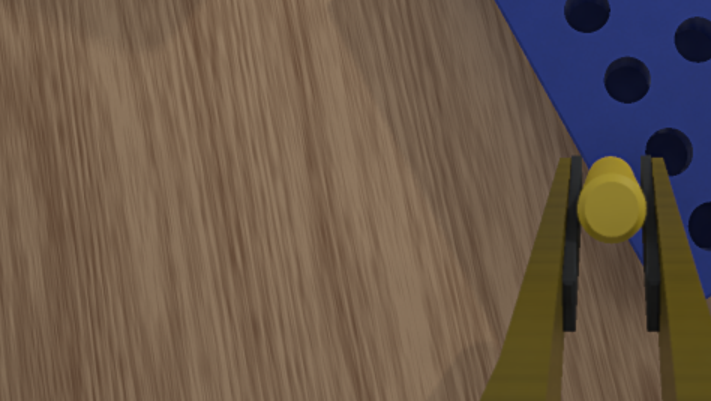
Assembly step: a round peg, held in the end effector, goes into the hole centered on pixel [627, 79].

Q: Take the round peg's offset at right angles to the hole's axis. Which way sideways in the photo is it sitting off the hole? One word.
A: left
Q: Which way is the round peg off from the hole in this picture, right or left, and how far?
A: Left, 4 mm
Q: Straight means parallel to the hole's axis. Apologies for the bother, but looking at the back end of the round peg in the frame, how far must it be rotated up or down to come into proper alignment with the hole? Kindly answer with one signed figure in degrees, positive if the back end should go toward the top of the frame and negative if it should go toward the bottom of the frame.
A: +5°
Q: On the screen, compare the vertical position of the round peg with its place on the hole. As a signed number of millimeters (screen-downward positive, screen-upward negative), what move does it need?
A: -24 mm
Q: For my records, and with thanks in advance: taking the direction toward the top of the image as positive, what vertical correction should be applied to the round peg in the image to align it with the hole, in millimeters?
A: +24 mm
